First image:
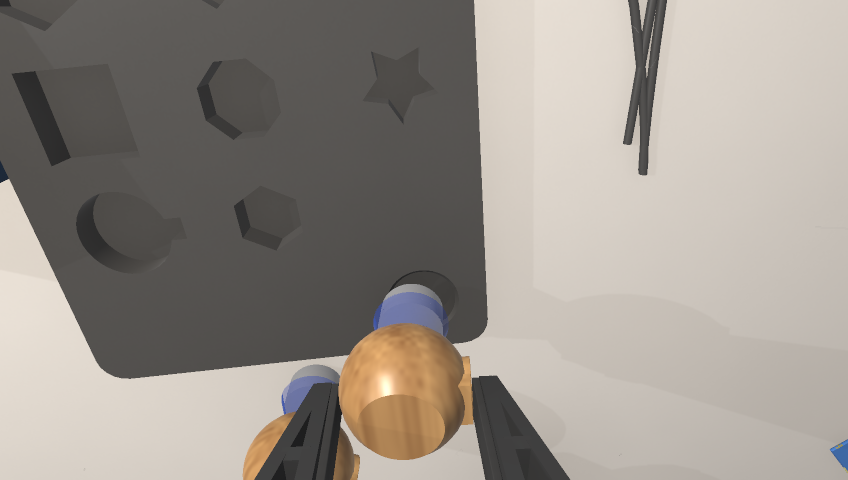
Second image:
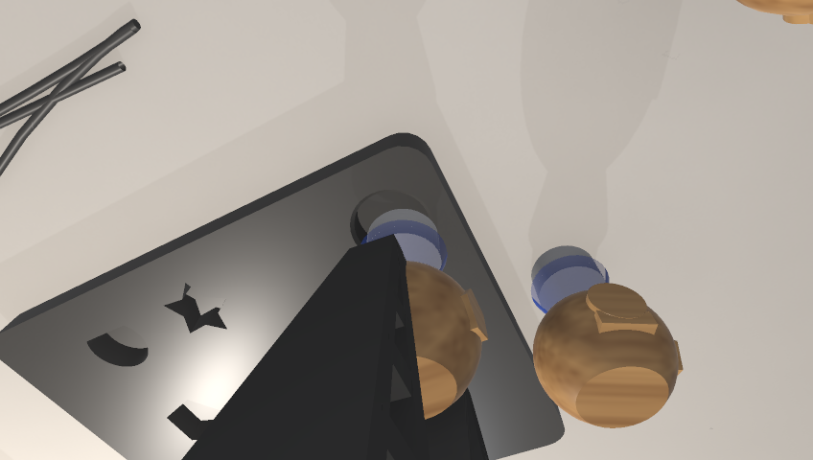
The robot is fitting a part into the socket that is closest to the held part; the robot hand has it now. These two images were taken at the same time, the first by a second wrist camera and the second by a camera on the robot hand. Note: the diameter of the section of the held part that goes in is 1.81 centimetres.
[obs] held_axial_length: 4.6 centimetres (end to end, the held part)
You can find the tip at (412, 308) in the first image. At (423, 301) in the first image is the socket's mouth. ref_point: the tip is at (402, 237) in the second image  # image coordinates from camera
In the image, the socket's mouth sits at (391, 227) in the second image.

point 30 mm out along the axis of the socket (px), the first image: (429, 368)
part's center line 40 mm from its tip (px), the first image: (402, 407)
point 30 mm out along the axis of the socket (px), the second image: (384, 302)
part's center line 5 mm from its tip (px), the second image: (402, 249)
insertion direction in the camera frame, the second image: [0.02, -0.50, 0.87]
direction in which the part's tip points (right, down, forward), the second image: [-0.01, -0.57, 0.82]
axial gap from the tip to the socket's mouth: 1 mm
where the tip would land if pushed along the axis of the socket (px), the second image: (403, 235)
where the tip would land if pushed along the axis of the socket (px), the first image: (412, 307)

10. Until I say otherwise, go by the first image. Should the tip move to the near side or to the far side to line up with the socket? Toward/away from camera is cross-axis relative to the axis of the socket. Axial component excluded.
near side

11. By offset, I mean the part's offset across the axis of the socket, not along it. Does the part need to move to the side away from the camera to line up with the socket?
No

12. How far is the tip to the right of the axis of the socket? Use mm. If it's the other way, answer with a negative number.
-3

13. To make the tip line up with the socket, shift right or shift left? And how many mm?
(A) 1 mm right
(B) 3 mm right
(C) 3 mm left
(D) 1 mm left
B

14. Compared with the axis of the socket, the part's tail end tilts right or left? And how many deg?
left, 5°

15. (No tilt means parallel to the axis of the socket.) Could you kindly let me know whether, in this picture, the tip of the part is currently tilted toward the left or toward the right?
The tip is tilted toward the right.

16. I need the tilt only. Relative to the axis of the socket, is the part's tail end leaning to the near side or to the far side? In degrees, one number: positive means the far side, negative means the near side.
0

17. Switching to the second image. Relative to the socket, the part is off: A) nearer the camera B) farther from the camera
B

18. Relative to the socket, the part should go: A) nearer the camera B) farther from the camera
A
